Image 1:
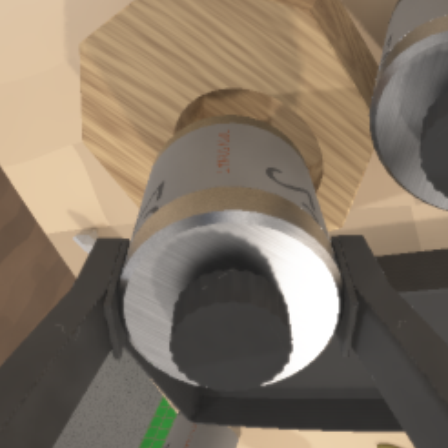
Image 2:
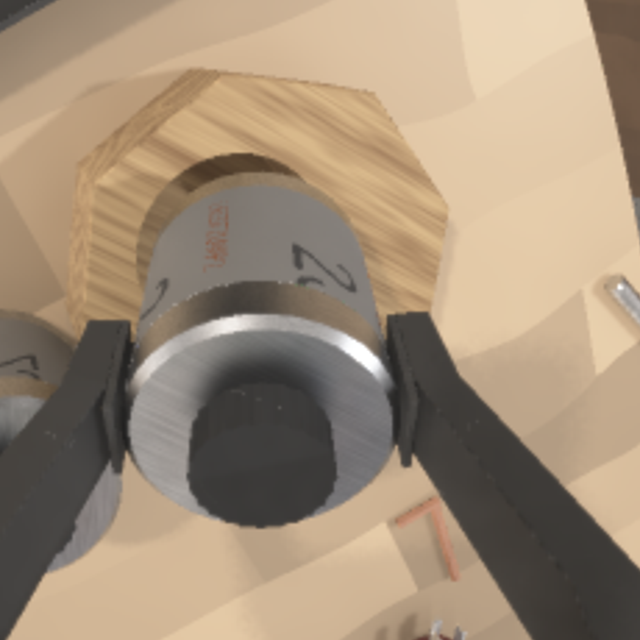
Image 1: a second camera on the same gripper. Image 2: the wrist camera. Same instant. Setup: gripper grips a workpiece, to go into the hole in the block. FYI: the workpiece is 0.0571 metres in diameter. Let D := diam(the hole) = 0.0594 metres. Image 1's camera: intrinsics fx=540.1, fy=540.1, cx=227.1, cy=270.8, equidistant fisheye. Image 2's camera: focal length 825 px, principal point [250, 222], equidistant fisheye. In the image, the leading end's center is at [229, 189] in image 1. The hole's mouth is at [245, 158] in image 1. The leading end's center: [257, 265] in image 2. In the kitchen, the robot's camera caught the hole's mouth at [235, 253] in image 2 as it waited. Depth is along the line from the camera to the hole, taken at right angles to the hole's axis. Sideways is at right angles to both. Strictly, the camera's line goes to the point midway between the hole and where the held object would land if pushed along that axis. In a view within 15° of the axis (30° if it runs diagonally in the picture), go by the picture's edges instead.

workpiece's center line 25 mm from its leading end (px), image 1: [229, 224]
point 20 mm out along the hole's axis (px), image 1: [228, 189]
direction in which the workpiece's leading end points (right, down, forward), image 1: [0.00, -0.57, 0.82]
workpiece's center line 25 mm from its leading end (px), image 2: [258, 315]
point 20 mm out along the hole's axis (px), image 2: [258, 272]
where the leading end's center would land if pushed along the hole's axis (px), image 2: [236, 248]
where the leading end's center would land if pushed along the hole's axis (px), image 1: [244, 161]
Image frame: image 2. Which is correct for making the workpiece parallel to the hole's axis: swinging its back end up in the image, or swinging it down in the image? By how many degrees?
13 degrees up
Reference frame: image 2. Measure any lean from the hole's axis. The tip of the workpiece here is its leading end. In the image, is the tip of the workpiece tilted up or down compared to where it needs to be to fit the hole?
up
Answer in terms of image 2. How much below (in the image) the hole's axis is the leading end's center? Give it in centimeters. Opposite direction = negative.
-0.1
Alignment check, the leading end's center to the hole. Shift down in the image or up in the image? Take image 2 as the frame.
down
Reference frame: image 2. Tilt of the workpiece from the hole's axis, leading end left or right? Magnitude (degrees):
18 degrees right
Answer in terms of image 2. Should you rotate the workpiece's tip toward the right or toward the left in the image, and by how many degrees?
Toward the left, 18°
